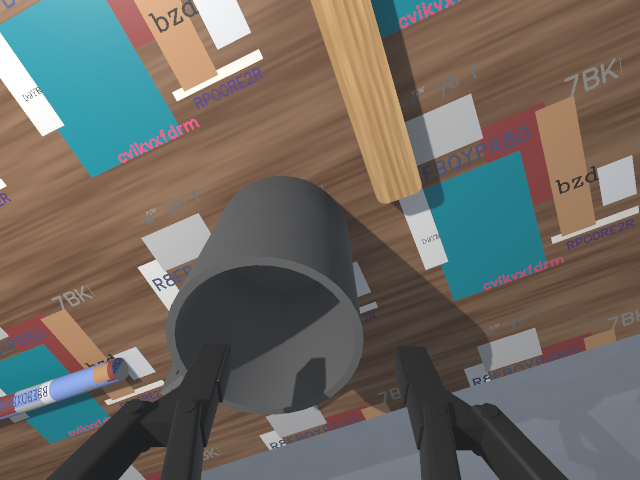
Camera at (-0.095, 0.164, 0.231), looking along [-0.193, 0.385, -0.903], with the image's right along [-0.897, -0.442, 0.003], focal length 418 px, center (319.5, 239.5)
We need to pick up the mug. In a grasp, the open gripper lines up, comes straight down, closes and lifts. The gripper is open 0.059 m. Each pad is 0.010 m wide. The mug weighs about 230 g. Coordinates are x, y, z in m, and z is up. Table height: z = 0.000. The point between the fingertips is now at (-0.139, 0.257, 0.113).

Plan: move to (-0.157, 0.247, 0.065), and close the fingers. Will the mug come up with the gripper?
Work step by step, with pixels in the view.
Open fingertips: (297, 283) and (424, 285)
Their height above the table: 0.065 m
Way in: clear.
The fingers overlap it by 0.033 m from their tips.
Width at the pads: 0.005 m
Once gripped, the pads press on it head-on.
Weight: about 230 g
Center of mass: (269, 279), 0.042 m horizontally from the middle of where it's gripped
The pads can hold that.
Answer: Yes

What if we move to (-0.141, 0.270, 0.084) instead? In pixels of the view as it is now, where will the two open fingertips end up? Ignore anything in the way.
(238, 334) and (374, 335)
